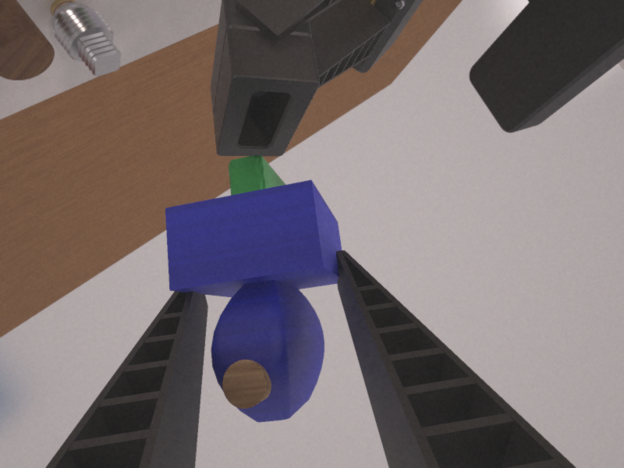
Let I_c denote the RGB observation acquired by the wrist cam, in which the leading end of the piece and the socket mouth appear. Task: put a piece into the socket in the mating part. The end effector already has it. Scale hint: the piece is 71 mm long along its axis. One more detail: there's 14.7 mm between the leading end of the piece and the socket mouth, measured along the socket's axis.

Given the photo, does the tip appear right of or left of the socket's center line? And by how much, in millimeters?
2.7 mm left

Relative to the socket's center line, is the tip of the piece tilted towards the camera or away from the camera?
towards

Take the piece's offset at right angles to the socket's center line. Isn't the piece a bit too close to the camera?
No

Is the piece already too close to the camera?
No

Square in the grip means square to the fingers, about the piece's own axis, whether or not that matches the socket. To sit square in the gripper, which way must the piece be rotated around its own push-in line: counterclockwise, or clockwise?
It must be rotated clockwise, by 15 degrees.

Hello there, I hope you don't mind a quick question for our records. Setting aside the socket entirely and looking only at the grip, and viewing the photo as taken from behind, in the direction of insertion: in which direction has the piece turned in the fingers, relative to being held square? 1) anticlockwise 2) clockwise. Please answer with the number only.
1

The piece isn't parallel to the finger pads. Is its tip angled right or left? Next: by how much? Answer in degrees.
1° right

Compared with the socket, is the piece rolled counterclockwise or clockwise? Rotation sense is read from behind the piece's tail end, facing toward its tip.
counterclockwise

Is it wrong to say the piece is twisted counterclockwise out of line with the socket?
No

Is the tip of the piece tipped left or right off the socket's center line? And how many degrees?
1° right

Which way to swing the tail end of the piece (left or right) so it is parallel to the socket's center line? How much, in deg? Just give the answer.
1° right
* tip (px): x=260, y=174
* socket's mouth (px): x=262, y=123
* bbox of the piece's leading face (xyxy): [227, 153, 286, 190]
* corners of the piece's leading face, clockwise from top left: x=227, y=160, x=260, y=153, x=286, y=185, x=260, y=190
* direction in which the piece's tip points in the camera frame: [-0.13, -0.97, 0.22]
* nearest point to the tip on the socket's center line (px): x=267, y=166
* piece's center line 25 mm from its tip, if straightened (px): x=269, y=249
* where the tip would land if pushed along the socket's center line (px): x=255, y=133
